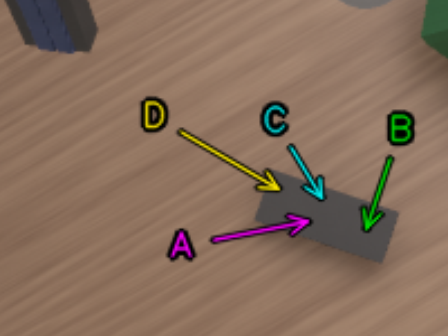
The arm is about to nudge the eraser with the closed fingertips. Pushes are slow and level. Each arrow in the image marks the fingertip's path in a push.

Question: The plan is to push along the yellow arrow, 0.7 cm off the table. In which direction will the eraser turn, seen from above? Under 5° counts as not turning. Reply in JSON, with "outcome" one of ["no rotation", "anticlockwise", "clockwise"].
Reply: {"outcome": "no rotation"}
